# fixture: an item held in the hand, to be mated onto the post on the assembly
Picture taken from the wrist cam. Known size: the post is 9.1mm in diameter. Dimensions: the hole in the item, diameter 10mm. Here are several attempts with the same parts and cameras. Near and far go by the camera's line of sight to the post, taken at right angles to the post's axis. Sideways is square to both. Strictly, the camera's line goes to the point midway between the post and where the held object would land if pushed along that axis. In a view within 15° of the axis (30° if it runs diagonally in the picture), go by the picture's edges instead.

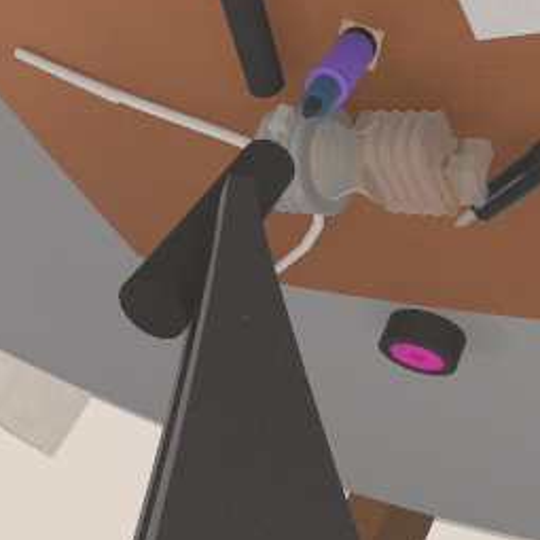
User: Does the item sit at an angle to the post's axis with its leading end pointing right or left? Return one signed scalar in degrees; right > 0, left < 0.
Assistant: 0
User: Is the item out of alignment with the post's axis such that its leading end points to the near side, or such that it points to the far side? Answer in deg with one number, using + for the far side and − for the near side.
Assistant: 0
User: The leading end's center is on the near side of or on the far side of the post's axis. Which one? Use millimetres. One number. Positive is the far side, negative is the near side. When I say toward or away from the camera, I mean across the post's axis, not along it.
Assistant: 0
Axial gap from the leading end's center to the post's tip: 27 mm

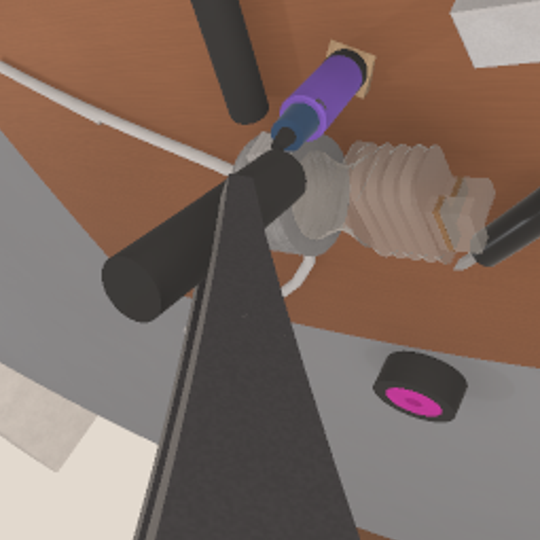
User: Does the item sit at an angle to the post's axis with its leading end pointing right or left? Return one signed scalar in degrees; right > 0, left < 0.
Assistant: +7
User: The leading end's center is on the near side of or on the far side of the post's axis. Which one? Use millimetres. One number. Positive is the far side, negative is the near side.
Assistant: +4
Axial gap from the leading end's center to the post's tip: 2 mm

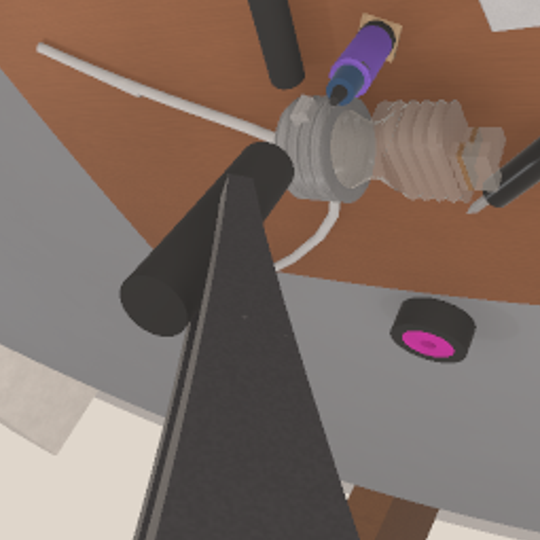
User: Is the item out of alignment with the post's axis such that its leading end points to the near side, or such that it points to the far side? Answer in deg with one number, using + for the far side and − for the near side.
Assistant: +2
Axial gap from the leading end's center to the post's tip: 40 mm

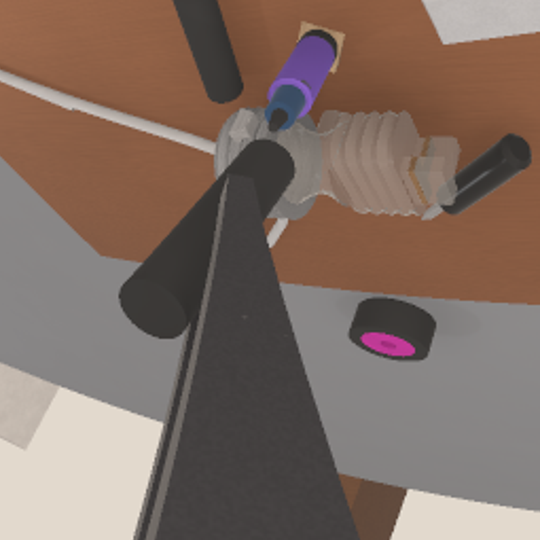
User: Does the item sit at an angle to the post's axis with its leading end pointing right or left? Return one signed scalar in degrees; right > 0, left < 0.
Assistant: +5
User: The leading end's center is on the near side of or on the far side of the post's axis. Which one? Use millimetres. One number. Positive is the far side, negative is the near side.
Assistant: -3
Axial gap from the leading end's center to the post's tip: 19 mm

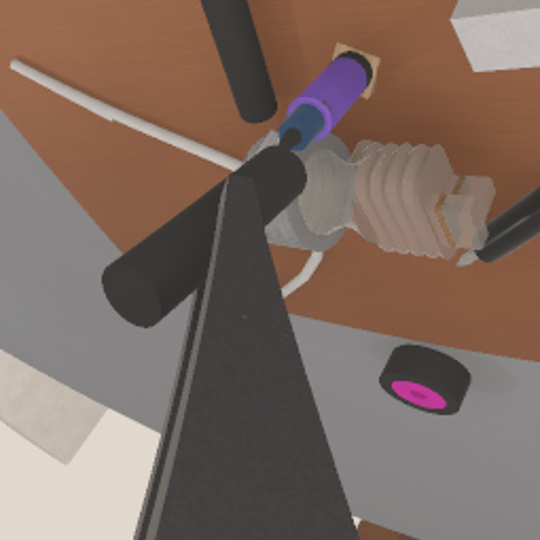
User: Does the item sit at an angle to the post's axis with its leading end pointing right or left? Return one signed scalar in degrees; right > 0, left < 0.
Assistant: +5
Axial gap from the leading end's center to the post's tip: 9 mm

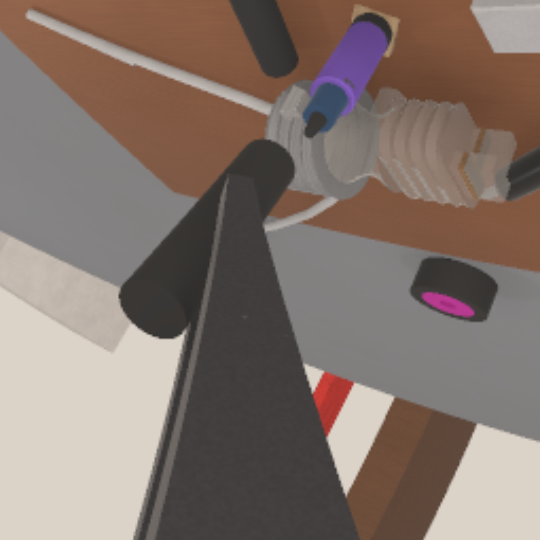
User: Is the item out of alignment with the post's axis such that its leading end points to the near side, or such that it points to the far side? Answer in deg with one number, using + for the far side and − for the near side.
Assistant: +10
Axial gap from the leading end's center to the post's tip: 15 mm

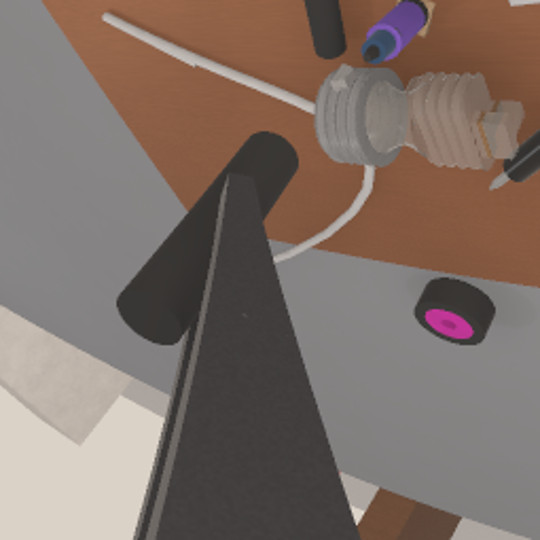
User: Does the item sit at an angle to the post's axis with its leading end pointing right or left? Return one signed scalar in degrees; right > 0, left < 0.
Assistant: -4
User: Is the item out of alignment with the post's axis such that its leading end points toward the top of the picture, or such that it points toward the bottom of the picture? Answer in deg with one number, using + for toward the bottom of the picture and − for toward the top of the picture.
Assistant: -7
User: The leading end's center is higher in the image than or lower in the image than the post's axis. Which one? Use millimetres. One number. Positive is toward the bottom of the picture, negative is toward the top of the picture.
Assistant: -1
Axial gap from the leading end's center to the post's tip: 71 mm

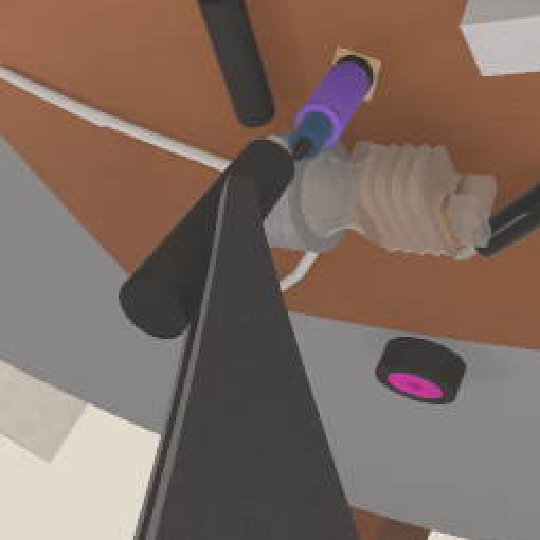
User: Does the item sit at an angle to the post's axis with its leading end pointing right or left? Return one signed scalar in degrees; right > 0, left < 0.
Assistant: 0
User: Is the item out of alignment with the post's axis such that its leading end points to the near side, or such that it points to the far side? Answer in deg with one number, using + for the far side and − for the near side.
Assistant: 0
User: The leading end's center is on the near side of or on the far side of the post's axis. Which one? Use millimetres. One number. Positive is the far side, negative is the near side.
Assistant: 0
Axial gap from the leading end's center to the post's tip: 9 mm
